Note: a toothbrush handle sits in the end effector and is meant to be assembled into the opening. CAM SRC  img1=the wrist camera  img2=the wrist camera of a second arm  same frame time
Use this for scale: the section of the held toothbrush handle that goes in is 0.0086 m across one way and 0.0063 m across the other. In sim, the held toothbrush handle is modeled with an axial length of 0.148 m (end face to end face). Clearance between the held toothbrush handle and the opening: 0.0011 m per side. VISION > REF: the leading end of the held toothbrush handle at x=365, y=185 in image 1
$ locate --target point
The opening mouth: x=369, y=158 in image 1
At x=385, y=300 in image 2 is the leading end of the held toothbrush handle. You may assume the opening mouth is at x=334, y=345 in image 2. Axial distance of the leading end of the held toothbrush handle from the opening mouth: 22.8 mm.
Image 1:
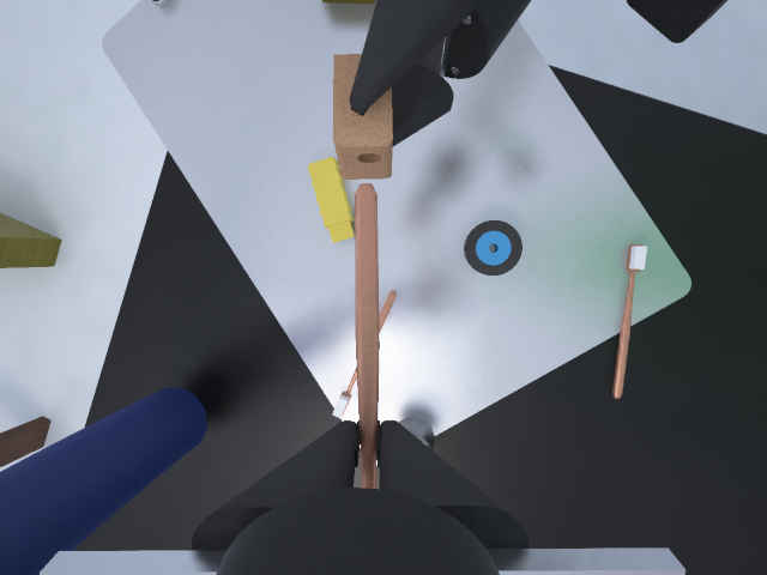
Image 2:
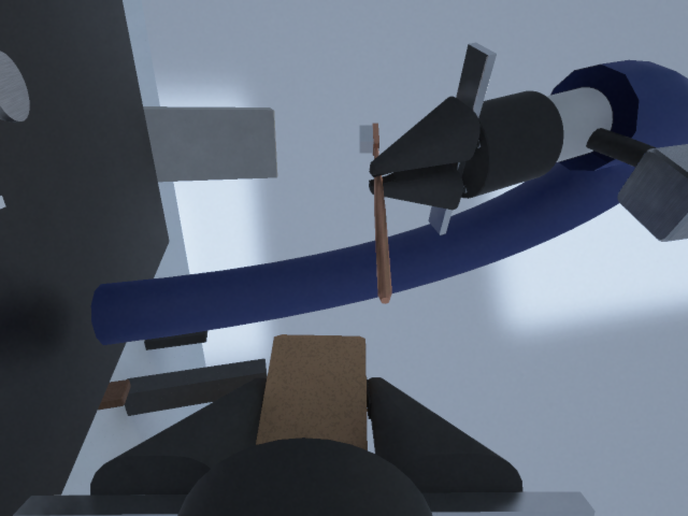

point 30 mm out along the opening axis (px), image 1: x=370, y=222
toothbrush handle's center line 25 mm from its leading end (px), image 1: x=366, y=248
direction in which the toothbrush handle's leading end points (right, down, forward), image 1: [-0.01, -0.98, 0.18]
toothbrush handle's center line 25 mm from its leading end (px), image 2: x=382, y=258
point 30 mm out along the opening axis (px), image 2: x=337, y=286
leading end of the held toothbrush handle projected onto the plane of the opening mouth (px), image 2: x=388, y=346
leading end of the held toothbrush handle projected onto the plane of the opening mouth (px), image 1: x=365, y=130
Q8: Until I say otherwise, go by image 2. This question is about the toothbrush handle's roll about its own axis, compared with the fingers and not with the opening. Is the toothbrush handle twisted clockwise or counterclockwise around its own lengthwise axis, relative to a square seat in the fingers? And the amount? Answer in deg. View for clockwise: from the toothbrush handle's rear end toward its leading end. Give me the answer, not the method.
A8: 0°
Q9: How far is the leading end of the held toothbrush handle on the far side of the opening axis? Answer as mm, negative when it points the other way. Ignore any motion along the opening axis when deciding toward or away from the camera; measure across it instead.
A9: 1
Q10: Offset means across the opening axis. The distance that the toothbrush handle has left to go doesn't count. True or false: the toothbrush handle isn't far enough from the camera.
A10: False
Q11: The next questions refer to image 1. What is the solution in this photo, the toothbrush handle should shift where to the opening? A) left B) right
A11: B
